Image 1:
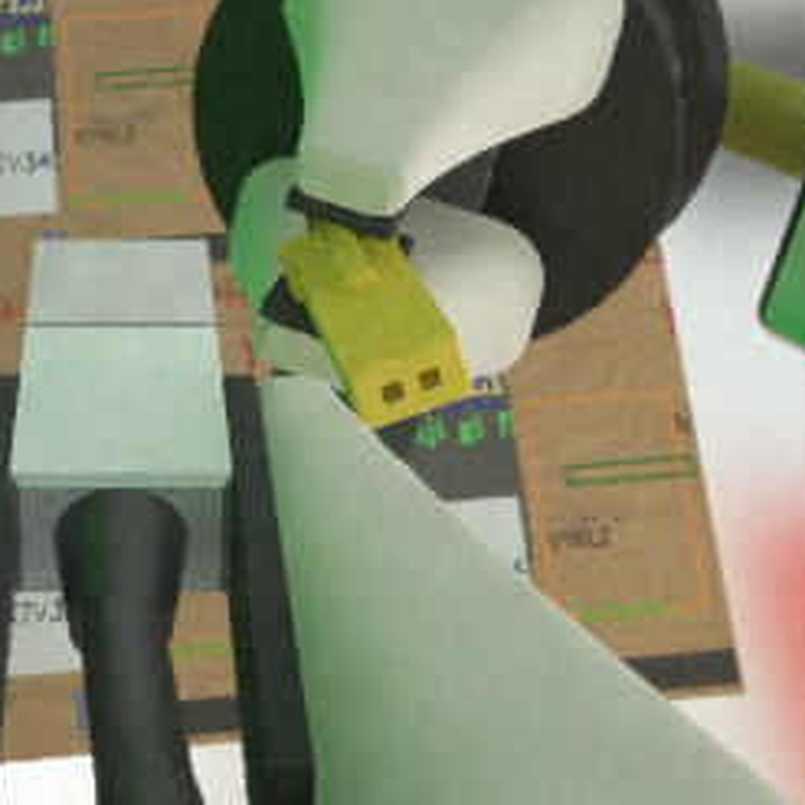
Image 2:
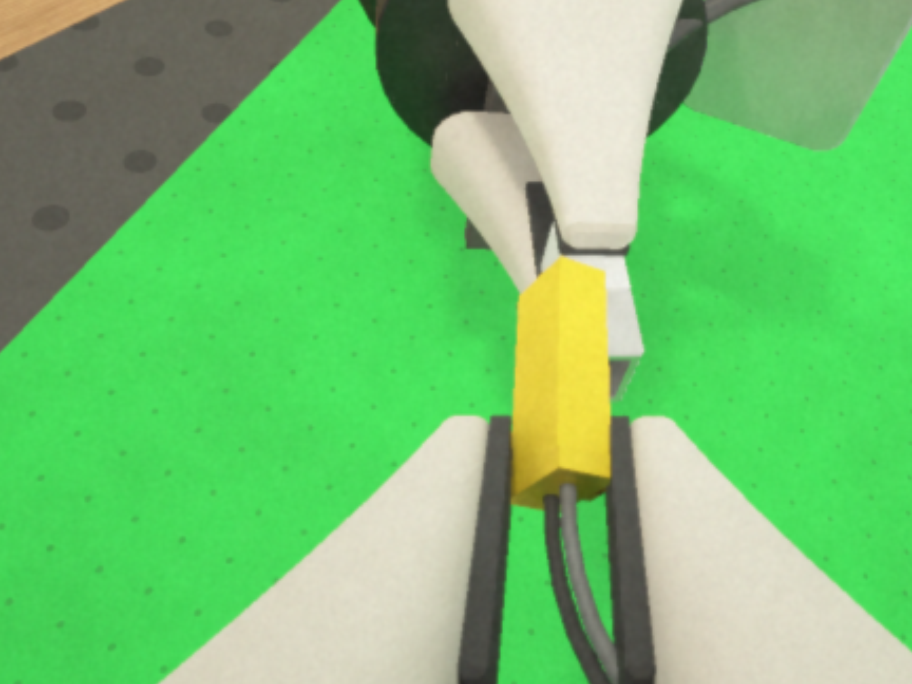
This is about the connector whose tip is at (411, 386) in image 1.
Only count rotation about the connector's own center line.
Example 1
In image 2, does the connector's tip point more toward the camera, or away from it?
away

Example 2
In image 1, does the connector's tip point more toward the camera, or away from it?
toward

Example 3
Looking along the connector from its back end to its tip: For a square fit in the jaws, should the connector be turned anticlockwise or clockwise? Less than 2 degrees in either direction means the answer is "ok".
anticlockwise

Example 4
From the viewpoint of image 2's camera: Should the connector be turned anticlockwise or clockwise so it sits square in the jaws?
anticlockwise

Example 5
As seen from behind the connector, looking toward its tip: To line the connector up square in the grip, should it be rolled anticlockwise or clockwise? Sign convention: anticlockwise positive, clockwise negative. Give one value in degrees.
29.5

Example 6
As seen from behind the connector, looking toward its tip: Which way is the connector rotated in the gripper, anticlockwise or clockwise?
clockwise
